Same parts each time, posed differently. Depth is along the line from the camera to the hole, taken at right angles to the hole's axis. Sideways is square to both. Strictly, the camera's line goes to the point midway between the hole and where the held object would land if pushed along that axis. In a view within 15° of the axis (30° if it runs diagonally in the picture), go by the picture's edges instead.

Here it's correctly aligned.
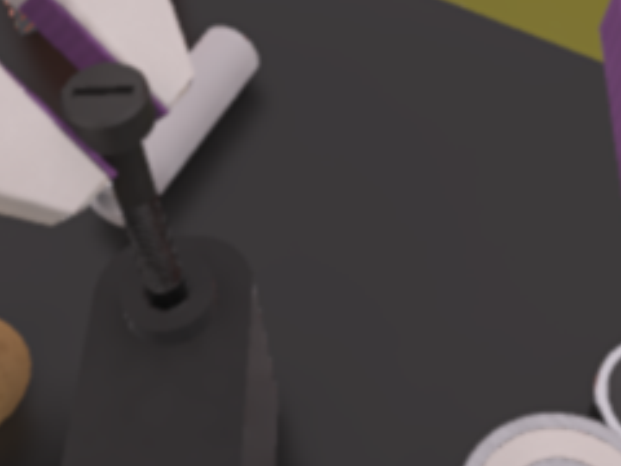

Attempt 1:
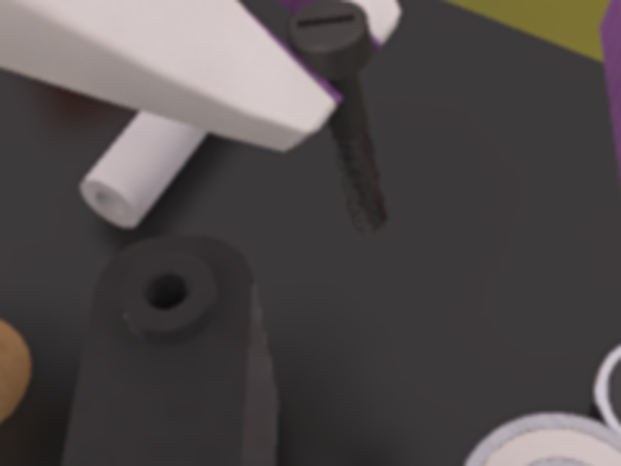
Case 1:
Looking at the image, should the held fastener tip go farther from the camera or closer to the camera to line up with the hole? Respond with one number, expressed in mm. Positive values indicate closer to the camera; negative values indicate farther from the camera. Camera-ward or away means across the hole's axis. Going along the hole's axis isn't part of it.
5

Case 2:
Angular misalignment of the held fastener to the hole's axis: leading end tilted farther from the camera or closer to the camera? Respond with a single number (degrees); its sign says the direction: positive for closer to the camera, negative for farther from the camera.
5

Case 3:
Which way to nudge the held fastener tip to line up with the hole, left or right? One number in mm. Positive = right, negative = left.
-34
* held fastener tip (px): (369, 221)
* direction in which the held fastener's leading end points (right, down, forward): [0.16, 0.72, 0.67]
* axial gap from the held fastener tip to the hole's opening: 1 mm

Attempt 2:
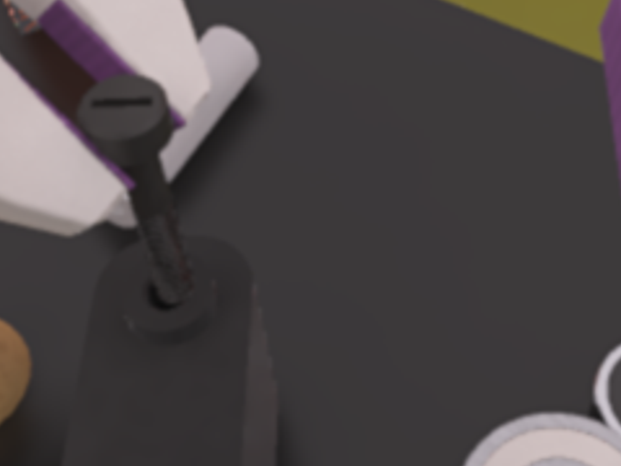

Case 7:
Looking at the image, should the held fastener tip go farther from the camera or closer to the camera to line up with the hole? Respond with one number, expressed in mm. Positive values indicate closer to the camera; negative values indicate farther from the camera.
-1

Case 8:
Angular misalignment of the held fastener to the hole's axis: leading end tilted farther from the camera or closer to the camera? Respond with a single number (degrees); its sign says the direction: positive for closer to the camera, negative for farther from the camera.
0

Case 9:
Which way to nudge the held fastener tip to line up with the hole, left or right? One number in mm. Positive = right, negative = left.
-1
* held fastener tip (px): (176, 287)
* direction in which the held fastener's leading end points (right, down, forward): [0.06, 0.69, 0.73]
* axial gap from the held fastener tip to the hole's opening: 2 mm

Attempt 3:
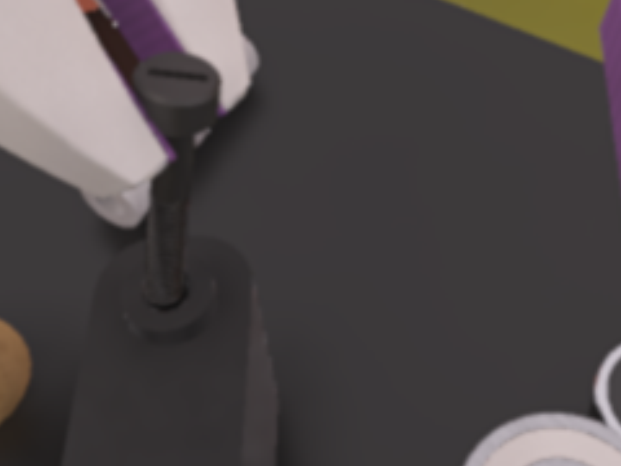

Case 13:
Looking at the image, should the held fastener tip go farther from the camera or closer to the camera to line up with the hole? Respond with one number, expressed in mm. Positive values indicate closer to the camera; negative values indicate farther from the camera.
-2

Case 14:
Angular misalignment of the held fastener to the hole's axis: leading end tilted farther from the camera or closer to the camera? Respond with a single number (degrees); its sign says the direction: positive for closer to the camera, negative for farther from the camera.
4

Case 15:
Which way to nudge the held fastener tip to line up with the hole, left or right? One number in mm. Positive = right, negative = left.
1
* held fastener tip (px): (163, 290)
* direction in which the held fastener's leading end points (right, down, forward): [-0.15, 0.78, 0.61]
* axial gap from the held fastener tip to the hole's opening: 3 mm

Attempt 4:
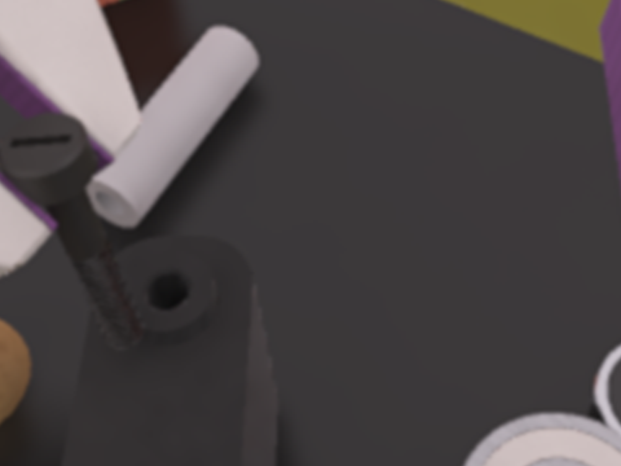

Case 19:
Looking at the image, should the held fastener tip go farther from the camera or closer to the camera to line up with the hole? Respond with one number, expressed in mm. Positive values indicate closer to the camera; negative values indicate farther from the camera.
-5

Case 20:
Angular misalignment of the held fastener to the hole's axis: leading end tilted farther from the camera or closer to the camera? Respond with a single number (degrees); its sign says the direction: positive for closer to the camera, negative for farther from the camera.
5

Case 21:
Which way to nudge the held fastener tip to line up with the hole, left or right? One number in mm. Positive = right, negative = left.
8
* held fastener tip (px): (125, 333)
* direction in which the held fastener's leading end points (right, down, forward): [0.12, 0.72, 0.68]
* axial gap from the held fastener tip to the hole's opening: 0 mm

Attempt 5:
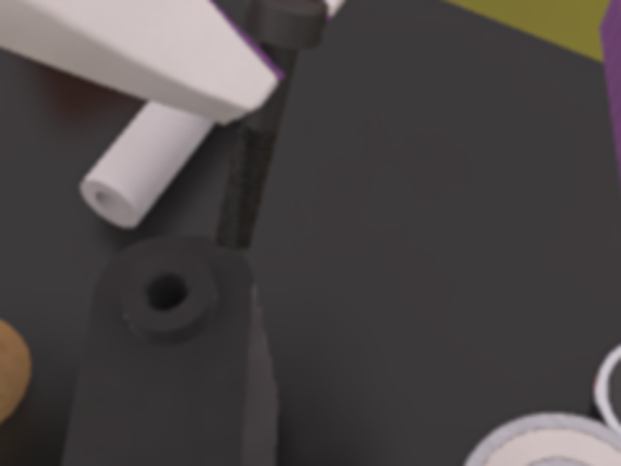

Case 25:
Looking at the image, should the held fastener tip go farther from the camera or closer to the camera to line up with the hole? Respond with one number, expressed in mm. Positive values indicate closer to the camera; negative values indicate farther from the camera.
1

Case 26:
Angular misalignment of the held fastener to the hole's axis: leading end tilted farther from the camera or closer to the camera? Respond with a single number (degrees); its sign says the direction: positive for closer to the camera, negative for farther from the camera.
17

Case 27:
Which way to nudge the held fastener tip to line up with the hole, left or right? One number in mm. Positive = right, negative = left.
-11
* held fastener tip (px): (231, 243)
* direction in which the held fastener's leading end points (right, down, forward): [-0.24, 0.88, 0.40]
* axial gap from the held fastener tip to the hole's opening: 5 mm

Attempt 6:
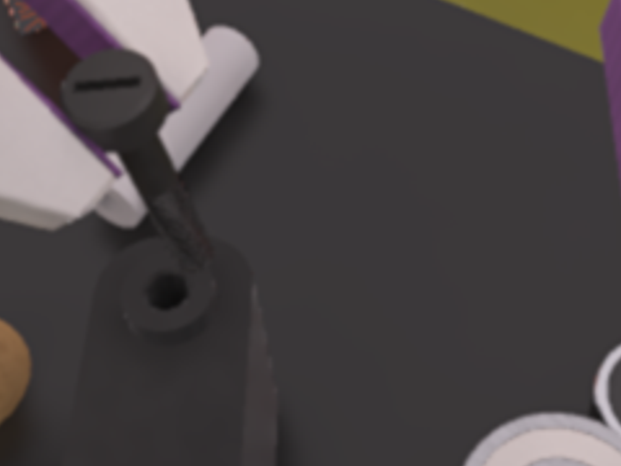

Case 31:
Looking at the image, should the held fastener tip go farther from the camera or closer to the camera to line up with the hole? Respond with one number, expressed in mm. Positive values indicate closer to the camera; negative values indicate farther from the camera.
-6

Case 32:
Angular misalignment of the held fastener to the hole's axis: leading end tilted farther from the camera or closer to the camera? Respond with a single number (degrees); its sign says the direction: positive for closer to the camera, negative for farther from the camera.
-5

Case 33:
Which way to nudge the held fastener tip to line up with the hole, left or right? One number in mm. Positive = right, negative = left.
-5
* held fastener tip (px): (195, 255)
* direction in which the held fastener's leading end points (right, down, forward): [0.13, 0.58, 0.81]
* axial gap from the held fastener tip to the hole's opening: 14 mm

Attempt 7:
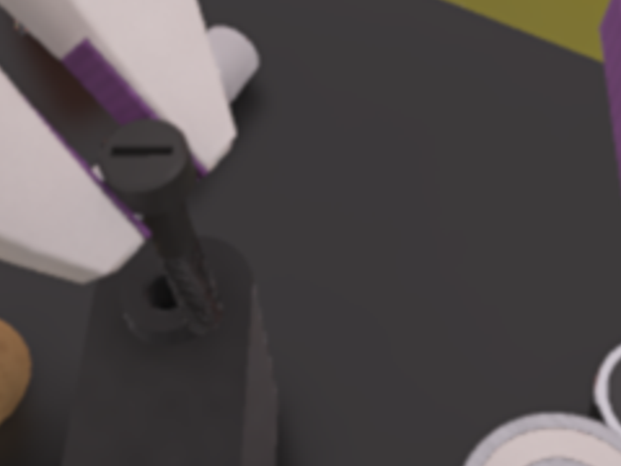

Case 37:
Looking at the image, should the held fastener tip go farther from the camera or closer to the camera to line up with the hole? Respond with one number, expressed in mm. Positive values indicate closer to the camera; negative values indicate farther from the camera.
-7

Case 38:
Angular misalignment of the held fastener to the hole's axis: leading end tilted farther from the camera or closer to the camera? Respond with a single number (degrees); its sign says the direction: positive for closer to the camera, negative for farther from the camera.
-2

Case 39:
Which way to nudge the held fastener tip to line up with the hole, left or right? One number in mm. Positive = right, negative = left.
-4
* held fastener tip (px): (203, 317)
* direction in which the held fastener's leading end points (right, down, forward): [0.09, 0.64, 0.76]
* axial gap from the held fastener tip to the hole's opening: 0 mm
